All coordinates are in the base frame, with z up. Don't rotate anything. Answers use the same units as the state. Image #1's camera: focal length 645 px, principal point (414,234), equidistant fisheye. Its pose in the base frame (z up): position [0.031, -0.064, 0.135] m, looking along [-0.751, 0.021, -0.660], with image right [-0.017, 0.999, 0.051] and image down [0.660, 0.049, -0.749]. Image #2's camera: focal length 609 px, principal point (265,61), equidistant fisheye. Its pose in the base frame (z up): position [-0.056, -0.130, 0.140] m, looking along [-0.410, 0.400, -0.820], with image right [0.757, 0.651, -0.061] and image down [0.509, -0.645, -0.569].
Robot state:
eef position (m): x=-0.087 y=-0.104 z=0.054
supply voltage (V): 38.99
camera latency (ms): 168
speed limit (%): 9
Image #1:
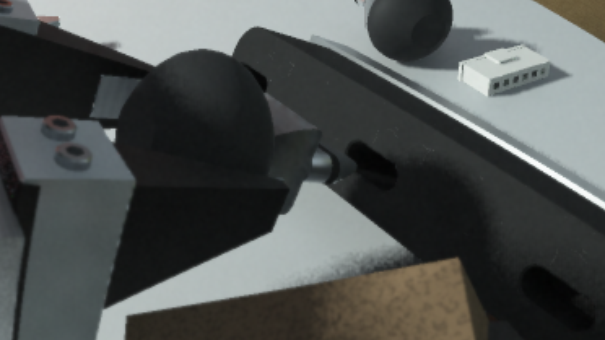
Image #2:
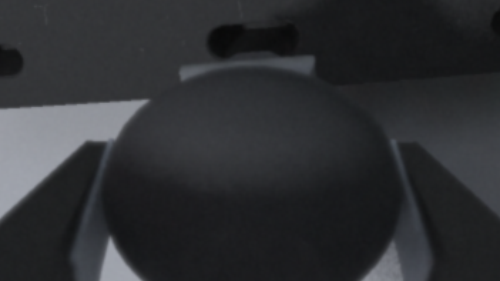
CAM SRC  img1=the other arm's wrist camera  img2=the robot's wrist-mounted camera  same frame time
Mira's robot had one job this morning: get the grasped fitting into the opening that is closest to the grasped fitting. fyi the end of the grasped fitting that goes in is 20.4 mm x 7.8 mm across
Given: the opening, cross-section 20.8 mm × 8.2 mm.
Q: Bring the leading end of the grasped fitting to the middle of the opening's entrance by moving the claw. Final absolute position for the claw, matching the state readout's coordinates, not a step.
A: x=-0.093 y=-0.098 z=0.049
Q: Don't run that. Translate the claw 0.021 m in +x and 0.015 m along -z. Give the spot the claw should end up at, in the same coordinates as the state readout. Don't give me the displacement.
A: x=-0.066 y=-0.104 z=0.039
